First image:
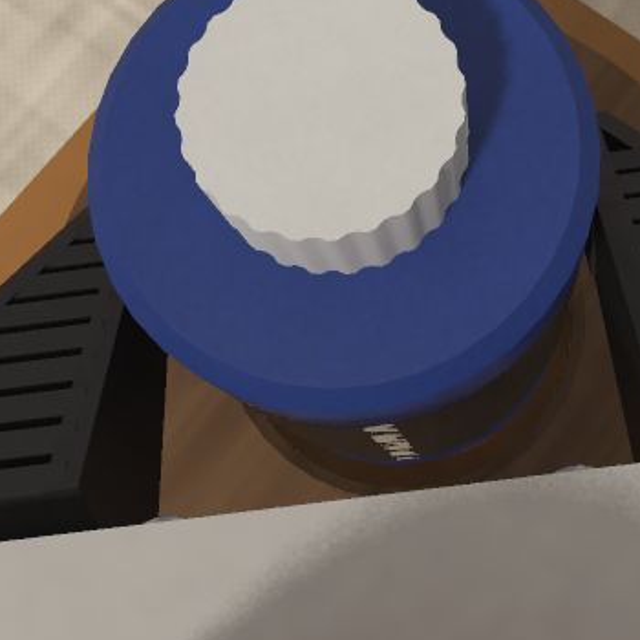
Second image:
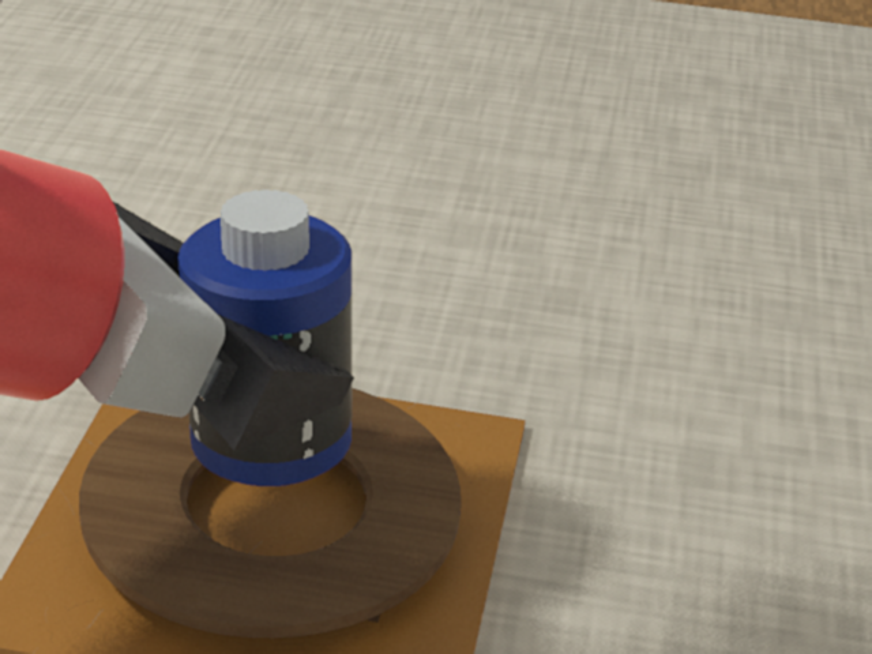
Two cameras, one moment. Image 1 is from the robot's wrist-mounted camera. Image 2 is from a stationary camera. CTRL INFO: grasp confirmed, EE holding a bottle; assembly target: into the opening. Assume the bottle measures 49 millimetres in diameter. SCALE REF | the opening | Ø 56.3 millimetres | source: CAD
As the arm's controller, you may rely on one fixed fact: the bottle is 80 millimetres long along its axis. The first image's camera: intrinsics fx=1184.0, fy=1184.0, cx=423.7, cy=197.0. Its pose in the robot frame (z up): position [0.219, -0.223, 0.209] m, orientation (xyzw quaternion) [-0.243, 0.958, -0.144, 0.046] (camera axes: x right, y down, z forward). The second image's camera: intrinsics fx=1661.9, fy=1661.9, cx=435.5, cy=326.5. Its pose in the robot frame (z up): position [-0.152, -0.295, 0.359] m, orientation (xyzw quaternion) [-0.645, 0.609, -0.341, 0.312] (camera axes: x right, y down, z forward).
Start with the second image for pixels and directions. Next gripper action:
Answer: It's lined up and straight, so slide it straight in.
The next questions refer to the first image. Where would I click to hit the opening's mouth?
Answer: (403, 312)
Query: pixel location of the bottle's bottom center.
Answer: (397, 296)
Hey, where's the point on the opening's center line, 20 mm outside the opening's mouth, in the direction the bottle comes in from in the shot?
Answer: (398, 285)
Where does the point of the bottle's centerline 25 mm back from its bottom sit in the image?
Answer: (381, 256)
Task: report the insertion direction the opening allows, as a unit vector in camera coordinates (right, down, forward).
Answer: [0.02, 0.30, 0.95]
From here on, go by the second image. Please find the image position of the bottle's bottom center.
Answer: (271, 440)
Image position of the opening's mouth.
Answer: (276, 489)
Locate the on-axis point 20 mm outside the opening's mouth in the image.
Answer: (277, 440)
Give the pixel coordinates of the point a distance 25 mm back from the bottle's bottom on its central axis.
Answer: (269, 373)
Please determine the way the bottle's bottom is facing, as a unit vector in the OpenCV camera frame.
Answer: [-0.03, 0.84, 0.55]
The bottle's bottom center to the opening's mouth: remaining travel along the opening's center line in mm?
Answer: 20.3 mm
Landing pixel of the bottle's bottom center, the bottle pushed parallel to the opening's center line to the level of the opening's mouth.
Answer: (271, 491)
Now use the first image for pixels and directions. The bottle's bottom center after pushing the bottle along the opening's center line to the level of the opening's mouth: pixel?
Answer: (402, 323)
